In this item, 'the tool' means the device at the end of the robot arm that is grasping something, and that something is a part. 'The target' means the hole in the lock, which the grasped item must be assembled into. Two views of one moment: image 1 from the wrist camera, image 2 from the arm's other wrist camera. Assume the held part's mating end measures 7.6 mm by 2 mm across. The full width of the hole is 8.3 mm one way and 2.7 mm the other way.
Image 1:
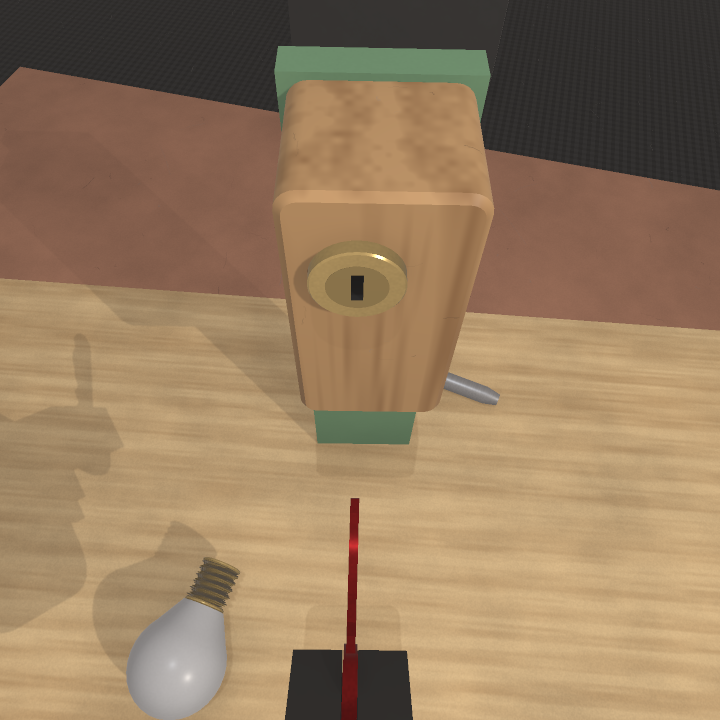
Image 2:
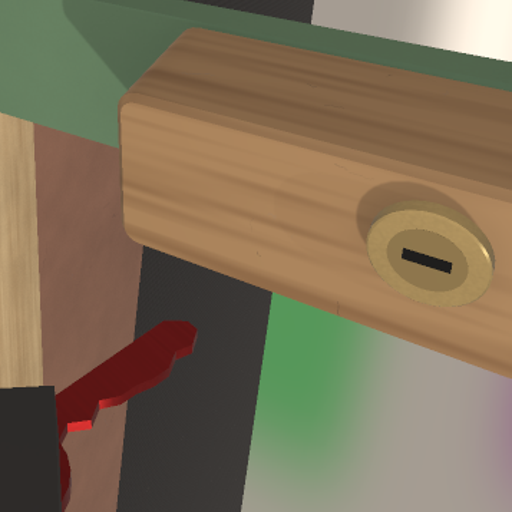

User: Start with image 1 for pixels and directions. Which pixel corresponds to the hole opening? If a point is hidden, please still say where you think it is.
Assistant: (357, 288)
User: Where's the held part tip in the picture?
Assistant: (354, 498)
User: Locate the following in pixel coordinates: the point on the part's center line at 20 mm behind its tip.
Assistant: (352, 593)
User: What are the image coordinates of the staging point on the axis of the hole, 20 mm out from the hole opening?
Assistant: (356, 370)
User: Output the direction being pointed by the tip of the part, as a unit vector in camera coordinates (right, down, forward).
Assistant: [0.03, -0.98, 0.19]
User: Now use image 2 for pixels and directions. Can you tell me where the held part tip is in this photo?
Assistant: (192, 329)
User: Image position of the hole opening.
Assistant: (426, 260)
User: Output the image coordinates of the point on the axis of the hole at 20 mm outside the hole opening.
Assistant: (404, 337)
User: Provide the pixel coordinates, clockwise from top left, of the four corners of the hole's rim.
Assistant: (402, 247), (452, 262), (450, 274), (401, 258)
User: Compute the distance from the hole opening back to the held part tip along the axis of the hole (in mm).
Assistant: 34.9
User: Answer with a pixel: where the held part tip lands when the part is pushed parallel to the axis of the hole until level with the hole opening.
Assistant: (260, 209)
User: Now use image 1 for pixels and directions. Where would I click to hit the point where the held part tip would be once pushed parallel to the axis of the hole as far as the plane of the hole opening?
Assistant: (356, 364)
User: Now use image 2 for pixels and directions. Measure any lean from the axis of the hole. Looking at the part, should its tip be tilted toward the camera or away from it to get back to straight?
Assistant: away
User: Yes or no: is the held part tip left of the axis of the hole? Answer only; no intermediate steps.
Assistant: yes
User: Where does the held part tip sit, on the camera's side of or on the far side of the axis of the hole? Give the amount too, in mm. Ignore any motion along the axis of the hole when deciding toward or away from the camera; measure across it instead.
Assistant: 6.6 mm to the far side
